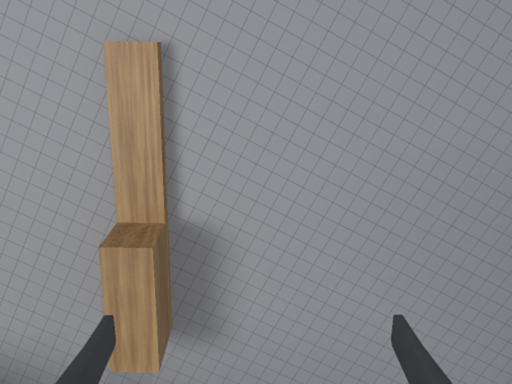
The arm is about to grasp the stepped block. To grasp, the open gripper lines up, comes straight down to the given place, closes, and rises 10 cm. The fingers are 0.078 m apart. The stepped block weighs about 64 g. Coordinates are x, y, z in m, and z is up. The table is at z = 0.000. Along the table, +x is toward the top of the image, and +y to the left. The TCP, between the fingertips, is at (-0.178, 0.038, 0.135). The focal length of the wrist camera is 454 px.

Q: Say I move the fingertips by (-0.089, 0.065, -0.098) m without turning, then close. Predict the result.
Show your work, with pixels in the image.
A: Open fingertips: (63, 360) and (206, 359)
Their height above the table: 0.037 m
Way in: clear.
The fingers overlap it by 0.005 m from their tips.
Width at the pads: 0.026 m
Once gripped, the pads press on it head-on.
Weight: about 64 g
Center of mass: (139, 257), 0.053 m horizontally from the middle of where it's gripped
The pads can hold that.
Answer: It's held firmly, and lifts cleanly.

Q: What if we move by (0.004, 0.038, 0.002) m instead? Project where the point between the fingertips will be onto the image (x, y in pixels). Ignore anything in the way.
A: (114, 318)

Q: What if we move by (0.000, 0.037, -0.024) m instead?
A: (143, 284)
